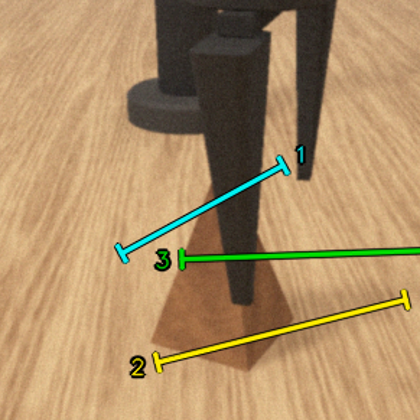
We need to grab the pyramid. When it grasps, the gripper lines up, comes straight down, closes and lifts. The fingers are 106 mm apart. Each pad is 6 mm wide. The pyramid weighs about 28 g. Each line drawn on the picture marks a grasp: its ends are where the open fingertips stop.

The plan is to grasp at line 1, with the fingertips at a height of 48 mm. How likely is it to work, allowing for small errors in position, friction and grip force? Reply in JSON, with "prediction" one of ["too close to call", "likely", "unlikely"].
{"prediction": "unlikely"}
